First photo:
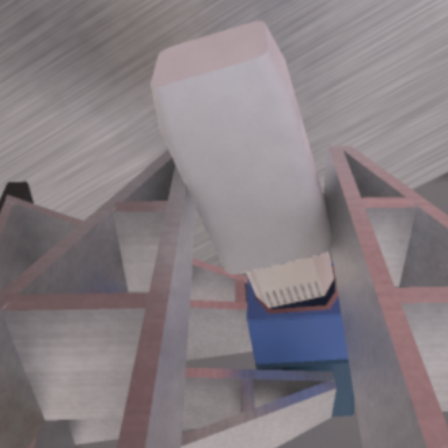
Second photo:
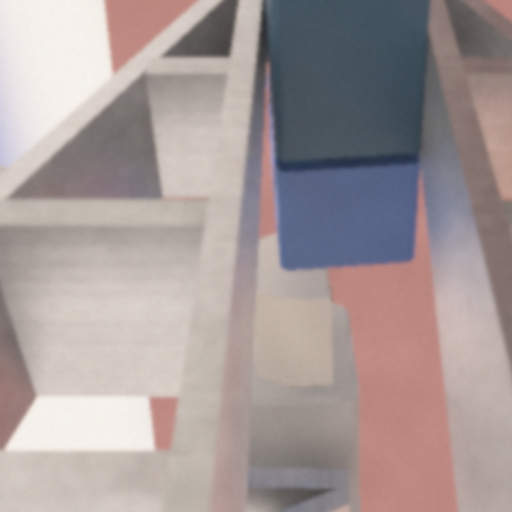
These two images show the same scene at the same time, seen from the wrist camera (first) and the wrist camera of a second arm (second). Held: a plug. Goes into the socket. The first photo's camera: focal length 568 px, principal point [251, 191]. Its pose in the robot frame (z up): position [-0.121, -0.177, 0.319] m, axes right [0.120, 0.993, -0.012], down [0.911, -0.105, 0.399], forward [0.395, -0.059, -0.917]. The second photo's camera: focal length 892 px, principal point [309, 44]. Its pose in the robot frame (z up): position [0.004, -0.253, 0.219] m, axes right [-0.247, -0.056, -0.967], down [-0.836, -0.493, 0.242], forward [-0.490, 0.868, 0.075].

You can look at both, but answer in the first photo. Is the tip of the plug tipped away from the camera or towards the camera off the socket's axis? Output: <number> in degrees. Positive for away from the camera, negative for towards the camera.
0
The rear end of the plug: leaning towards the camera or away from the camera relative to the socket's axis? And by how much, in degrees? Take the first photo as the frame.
0°
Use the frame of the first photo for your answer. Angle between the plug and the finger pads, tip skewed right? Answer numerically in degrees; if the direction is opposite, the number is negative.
+17
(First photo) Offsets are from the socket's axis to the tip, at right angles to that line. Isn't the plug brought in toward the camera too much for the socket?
Yes
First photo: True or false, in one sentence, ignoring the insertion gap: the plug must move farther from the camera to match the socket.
True, it must move farther from the camera.
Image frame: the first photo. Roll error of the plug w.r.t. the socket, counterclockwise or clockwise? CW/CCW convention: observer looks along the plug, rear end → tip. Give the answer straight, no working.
Counterclockwise
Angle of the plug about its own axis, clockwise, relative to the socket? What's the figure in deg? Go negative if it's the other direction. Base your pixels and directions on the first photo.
-2
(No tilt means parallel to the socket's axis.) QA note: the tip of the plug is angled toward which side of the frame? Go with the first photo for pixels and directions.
Right
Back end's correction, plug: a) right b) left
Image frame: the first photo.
a
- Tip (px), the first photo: [294, 284]
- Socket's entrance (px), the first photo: [297, 289]
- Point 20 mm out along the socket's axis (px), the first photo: [289, 208]
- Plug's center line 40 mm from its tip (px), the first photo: [221, 85]
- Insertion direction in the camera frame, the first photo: [0.12, 0.79, 0.60]
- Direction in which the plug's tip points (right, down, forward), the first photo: [0.29, 0.76, 0.58]
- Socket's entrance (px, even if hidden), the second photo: [337, 207]
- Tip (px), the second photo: [290, 261]
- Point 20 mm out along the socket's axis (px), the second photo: [337, 335]
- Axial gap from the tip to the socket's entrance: 7.2 mm
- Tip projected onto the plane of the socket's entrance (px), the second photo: [288, 212]
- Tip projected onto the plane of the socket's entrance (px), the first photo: [297, 312]
